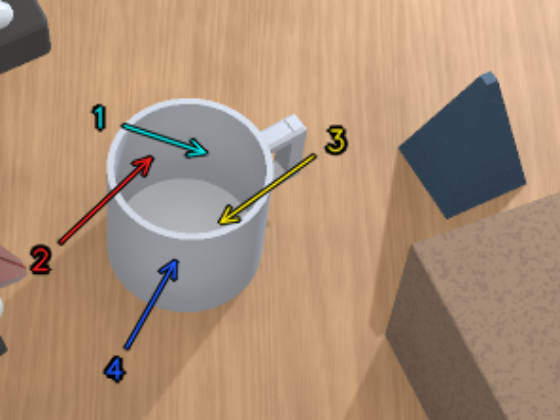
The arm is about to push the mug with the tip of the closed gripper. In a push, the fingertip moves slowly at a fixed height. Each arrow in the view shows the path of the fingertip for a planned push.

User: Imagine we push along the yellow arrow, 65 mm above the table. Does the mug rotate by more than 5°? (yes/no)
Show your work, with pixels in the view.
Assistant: The push goes from [313, 156] to [221, 222].
In the view, it goes mostly left.
The center of mass is at [195, 208]. Projected to the push's height, it's at [198, 174].
The push's line passes below the center of mass.
Pushing left, below the center of mass, turns it clockwise.
Answer: yes
